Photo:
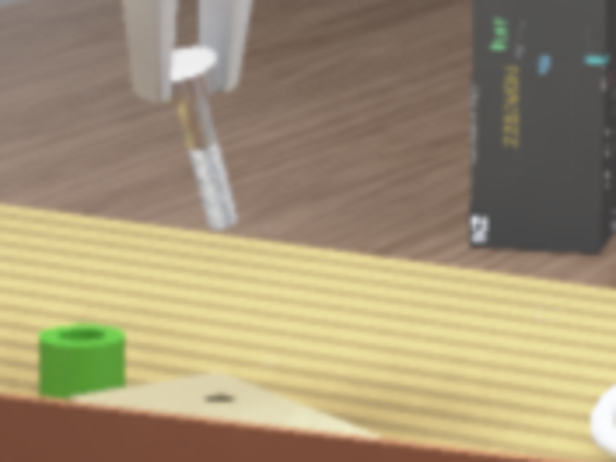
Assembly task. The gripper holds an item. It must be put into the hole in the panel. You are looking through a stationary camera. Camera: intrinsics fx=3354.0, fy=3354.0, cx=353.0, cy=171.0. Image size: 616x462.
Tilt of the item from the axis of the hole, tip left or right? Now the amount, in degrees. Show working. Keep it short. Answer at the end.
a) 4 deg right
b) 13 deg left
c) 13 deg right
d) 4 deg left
Tip at (223, 222)
30 mm back along its center line: (188, 90)
If it were straight, that would be at (223, 75)
The difference has a component of 34.2 px left
At about 5.06 px/mm, that's 34.2 / 5.06 = 6.8 mm
Its tail end leans asin(6.8 / 30) = 13° that way, so its tip points right
Final answer: c
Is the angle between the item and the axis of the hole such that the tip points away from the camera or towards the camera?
Away
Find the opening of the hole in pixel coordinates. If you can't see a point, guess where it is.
(219, 398)
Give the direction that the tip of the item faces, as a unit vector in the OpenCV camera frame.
[0.21, 0.87, 0.44]
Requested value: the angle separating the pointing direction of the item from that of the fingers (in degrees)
19
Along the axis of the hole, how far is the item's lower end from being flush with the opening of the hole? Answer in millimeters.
36.5 mm
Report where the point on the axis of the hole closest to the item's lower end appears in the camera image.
(219, 223)
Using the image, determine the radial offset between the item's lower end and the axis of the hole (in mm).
0.9
